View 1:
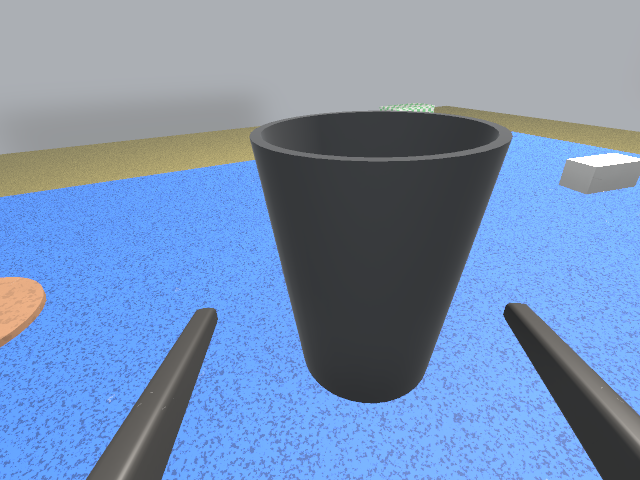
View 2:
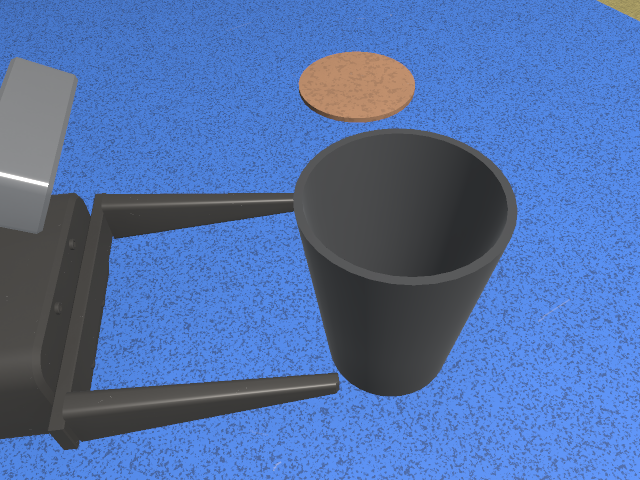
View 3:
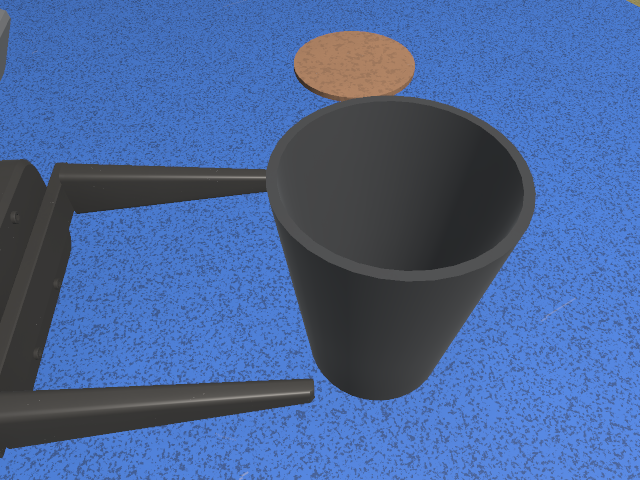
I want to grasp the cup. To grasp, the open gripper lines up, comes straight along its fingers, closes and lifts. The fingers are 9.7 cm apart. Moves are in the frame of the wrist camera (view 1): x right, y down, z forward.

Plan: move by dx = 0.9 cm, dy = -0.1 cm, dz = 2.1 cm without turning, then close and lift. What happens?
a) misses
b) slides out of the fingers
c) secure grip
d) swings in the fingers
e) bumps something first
c
